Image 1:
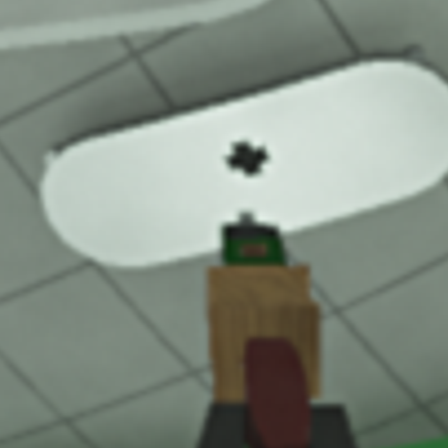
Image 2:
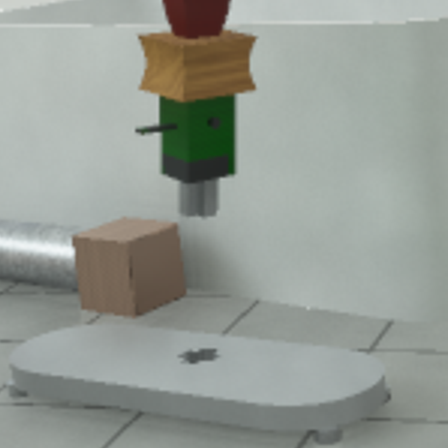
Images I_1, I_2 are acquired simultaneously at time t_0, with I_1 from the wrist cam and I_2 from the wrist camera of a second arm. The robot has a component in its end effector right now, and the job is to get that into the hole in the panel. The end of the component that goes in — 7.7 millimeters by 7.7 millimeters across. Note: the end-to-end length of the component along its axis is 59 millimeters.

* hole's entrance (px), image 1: [247, 158]
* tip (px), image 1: [245, 228]
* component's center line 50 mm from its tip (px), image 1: [277, 419]
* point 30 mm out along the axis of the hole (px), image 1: [242, 243]
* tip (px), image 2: [199, 212]
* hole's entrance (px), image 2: [199, 355]
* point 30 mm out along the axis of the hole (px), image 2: [184, 217]
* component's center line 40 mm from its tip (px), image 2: [196, 15]
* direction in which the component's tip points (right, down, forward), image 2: [-0.01, 0.94, 0.33]
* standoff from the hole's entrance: 30.3 mm
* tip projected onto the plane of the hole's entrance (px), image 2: [214, 351]
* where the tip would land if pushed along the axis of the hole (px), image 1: [250, 144]

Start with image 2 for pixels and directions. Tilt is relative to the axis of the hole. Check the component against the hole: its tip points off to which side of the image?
Left

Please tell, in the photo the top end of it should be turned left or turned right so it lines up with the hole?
left

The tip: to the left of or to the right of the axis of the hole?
right

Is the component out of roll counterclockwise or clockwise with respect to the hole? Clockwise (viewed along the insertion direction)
clockwise

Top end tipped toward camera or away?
toward

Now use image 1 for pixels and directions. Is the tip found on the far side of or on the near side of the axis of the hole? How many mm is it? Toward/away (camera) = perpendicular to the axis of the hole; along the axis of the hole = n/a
near side, 3.4 mm

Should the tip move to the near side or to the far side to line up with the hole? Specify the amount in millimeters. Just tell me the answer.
far side, 3.4 mm
